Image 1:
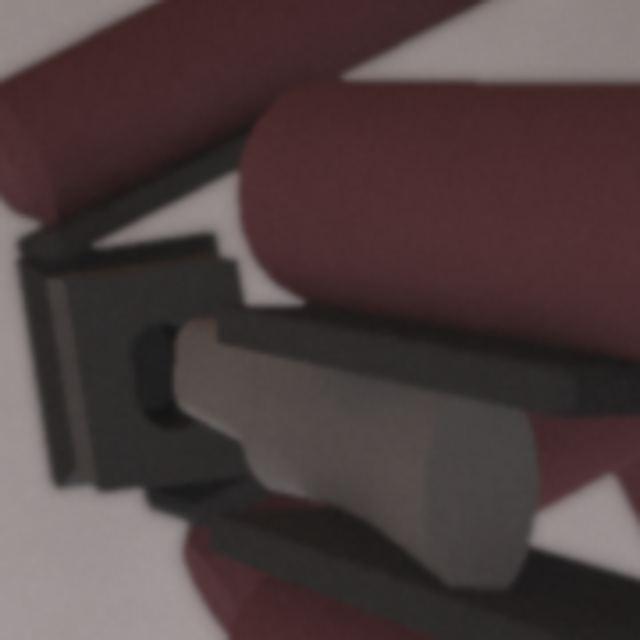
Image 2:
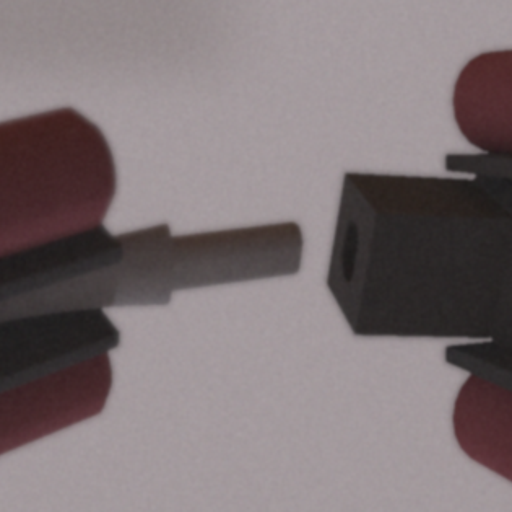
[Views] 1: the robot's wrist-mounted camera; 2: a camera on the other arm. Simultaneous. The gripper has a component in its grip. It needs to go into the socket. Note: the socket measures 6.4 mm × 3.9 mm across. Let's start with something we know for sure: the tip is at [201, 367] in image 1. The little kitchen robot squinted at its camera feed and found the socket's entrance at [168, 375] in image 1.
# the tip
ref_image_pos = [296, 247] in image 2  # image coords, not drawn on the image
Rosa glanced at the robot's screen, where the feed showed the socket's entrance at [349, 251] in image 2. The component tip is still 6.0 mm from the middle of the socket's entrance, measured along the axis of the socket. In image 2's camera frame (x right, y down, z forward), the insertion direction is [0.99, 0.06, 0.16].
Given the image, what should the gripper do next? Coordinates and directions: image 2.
Swing the component's tail end 9° toward the top of the picture and 5° further from the camera, pivoting on its tip. Turn it 10° anticlockwise, as seen from its tail end. Shift the component 1.4 mm further from the camera. Then guide it straight in.
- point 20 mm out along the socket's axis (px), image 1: [222, 401]
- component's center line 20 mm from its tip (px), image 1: [333, 425]
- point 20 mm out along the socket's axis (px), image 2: [153, 243]
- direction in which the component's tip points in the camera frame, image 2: [0.96, -0.08, 0.27]
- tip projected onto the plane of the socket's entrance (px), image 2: [353, 249]
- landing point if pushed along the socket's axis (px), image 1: [186, 361]
